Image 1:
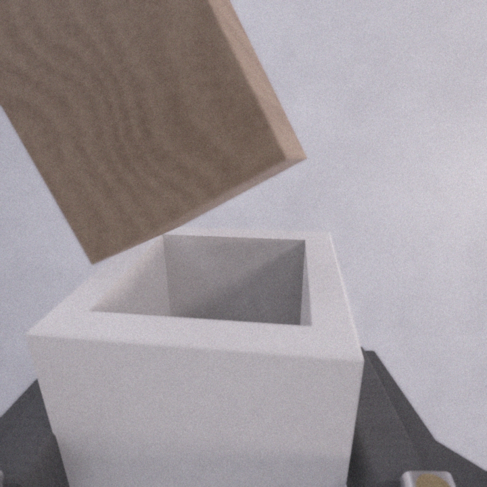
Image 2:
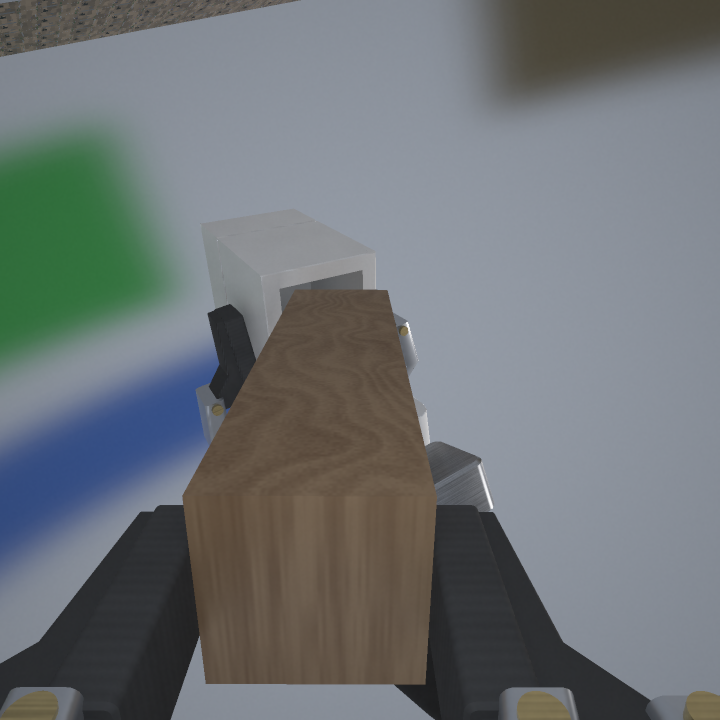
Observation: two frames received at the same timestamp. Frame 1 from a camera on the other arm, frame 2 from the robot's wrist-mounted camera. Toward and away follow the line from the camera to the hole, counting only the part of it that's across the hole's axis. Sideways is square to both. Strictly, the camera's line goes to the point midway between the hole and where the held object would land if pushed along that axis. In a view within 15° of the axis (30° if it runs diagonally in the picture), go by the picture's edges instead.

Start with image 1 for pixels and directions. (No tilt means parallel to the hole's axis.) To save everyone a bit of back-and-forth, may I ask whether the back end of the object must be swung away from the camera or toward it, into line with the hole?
Toward
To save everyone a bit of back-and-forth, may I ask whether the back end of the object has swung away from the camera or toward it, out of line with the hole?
Away
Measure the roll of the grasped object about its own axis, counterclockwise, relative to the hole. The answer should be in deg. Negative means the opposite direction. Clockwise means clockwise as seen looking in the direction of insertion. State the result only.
-5
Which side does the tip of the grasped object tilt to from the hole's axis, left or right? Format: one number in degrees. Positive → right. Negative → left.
26
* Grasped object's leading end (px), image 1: (217, 203)
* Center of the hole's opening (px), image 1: (218, 268)
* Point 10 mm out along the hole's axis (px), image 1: (216, 218)
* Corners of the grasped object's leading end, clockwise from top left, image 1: (91, 265), (287, 158), (307, 158), (181, 226)
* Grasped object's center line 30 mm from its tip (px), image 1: (133, 43)
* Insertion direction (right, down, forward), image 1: [0.01, 0.93, 0.37]
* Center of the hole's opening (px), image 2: (325, 320)
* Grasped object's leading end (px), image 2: (341, 333)
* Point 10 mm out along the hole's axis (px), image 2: (337, 330)
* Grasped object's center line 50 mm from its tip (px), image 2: (335, 386)
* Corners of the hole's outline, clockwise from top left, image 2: (279, 288), (362, 269), (364, 348), (288, 371)
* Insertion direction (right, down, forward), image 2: [-0.50, -0.42, 0.76]
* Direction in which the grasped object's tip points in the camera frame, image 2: [0.00, -0.33, 0.94]
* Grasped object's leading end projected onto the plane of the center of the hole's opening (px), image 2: (325, 320)
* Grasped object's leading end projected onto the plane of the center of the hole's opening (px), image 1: (219, 268)
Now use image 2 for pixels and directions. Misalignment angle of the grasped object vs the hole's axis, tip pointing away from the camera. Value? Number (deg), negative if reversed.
28
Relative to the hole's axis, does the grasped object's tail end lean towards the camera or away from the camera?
Towards
